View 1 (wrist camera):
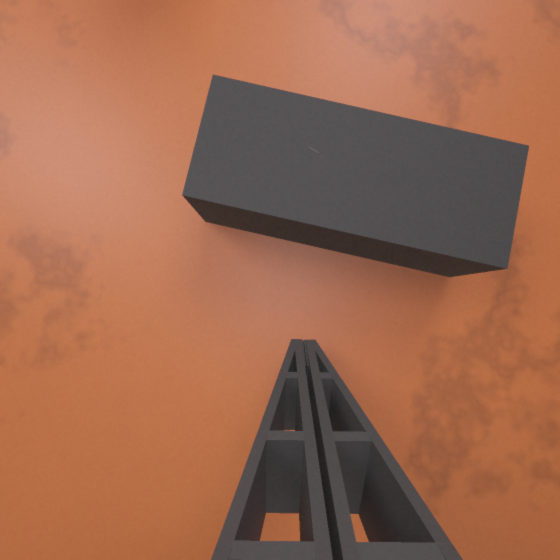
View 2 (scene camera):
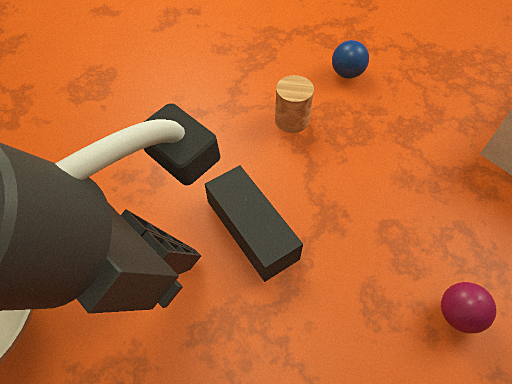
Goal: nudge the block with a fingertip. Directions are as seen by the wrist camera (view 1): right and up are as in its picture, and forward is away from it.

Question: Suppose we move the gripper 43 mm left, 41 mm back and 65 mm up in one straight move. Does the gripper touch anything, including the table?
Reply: No.
